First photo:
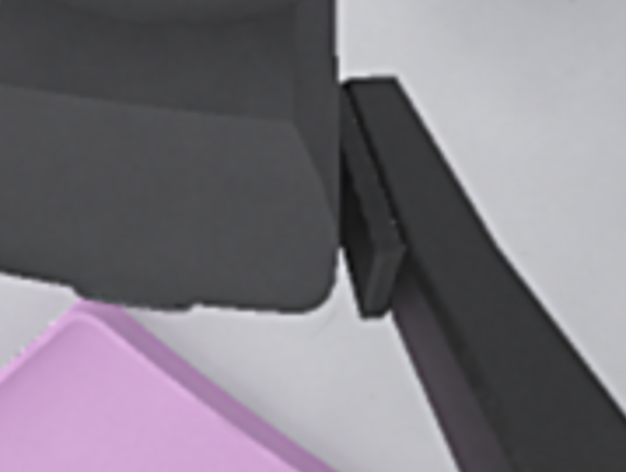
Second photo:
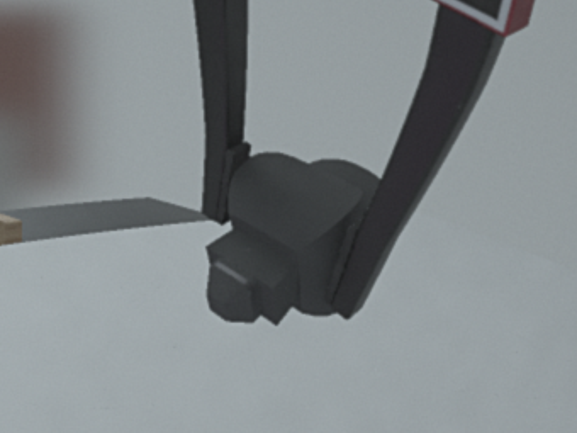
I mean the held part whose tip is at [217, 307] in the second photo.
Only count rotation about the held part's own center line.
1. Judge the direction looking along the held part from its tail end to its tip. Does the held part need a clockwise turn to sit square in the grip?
No
